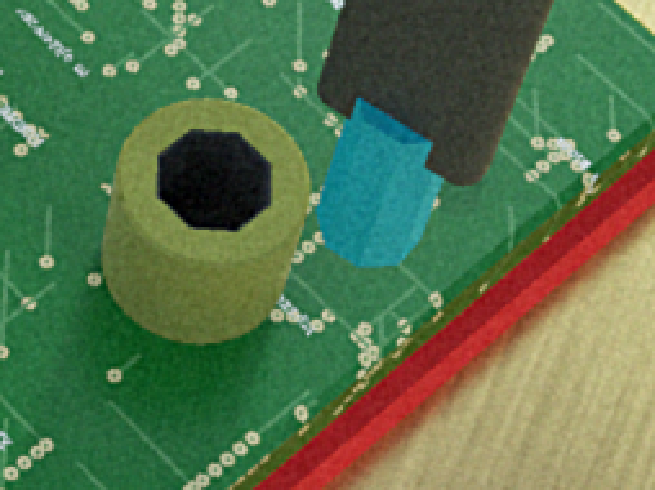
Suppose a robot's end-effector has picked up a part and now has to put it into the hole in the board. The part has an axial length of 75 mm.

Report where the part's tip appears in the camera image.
[366, 227]
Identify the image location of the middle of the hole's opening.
[214, 179]
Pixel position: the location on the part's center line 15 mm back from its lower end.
[406, 114]
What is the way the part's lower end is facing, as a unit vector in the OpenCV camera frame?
[-0.08, 0.63, 0.77]
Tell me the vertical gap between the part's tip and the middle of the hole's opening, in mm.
10
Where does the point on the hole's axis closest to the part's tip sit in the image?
[229, 119]
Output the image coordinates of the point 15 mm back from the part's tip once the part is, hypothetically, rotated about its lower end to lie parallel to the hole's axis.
[400, 134]
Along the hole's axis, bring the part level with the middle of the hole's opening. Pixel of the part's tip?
[346, 285]
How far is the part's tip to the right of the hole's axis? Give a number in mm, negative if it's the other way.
+13
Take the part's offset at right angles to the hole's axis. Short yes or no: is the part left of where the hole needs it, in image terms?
No
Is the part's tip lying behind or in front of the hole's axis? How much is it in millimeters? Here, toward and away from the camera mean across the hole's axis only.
6 mm in front
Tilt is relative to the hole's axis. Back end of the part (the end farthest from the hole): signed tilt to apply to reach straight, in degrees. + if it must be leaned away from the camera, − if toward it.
-7.4°
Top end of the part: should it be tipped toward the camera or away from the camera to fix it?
toward
